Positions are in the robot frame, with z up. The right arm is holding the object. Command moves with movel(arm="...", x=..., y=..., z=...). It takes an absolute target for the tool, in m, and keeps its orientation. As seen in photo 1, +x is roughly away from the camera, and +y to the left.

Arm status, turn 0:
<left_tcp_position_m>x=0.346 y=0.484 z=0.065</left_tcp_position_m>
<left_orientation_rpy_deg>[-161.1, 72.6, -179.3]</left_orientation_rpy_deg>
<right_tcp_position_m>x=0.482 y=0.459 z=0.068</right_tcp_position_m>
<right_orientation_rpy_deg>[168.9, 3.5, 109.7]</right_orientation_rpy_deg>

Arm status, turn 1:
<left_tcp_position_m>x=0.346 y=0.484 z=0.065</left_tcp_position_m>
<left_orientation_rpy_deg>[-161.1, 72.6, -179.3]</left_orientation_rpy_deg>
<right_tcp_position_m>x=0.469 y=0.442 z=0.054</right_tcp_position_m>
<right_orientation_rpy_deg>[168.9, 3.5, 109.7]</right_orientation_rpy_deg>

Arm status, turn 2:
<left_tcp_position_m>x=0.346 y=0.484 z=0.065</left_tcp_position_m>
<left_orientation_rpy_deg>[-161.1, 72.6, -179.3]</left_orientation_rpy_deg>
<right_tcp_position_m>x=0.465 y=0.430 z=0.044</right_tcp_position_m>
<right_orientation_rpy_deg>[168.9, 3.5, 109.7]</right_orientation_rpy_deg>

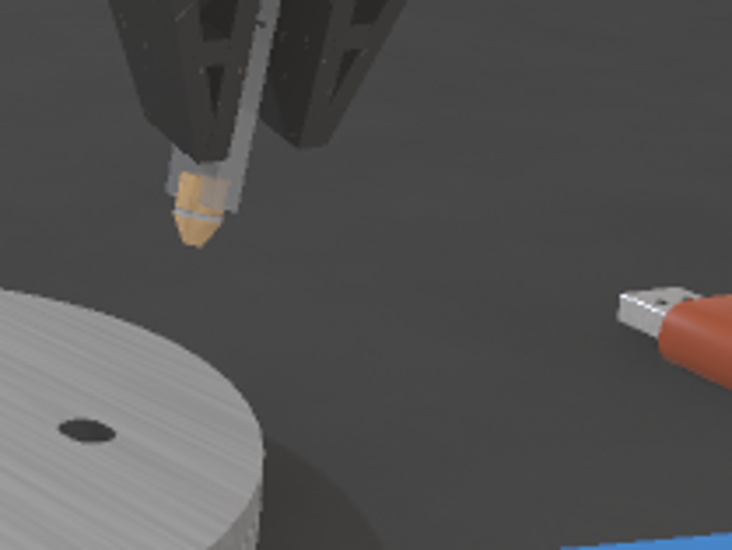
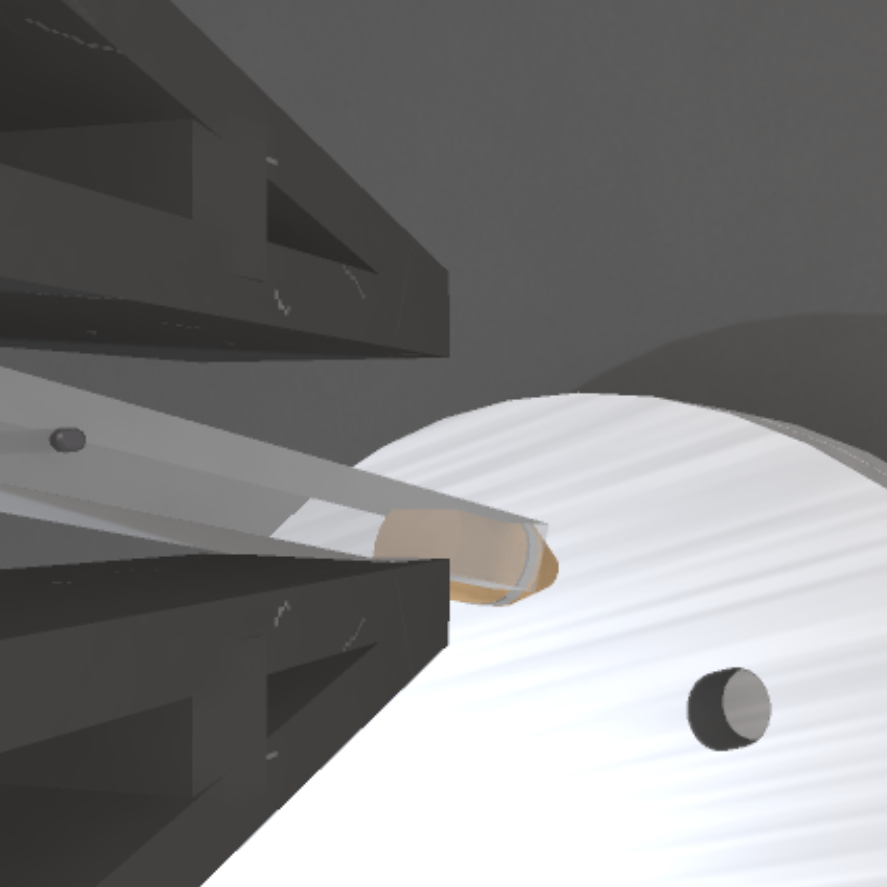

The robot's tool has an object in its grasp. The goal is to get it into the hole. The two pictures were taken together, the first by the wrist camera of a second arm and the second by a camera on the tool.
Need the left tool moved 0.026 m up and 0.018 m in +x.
movel(arm="left", x=0.364, y=0.484, z=0.091)
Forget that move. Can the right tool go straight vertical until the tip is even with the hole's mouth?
movel(arm="right", x=0.465, y=0.430, z=0.022)
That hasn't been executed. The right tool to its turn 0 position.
movel(arm="right", x=0.482, y=0.459, z=0.068)
